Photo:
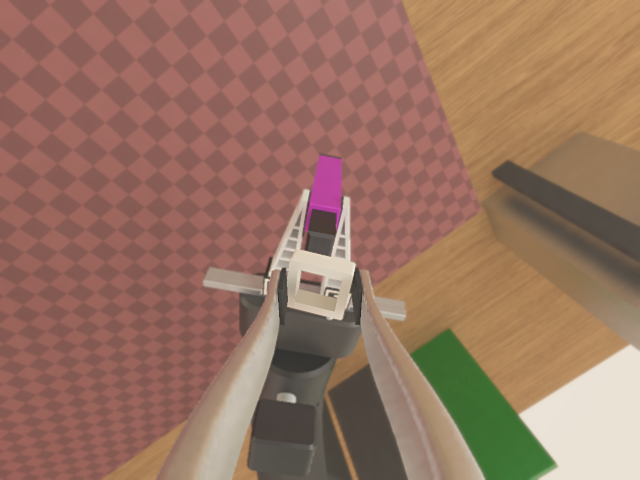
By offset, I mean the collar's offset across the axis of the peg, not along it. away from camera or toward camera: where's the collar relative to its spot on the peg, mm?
toward camera, 0.9 mm
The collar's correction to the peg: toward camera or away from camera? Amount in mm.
Away from camera, 0.9 mm.
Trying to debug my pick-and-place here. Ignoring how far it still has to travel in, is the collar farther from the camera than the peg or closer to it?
Closer
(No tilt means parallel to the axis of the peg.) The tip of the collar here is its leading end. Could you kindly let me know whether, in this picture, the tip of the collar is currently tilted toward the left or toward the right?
The tip is tilted toward the right.
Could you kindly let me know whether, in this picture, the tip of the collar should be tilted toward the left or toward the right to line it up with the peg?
The tip should be tilted toward the left.
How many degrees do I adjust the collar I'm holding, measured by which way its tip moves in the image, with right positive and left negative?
-8°
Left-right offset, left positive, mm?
-2.0 mm
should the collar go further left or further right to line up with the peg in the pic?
further left
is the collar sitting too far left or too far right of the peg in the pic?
too far right
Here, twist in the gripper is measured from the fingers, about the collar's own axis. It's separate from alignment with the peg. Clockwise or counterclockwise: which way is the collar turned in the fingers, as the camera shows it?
clockwise
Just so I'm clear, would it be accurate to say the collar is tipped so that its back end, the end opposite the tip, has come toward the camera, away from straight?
No
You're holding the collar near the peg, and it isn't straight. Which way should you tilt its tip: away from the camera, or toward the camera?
away
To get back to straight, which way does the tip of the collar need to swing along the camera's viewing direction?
Away from the camera
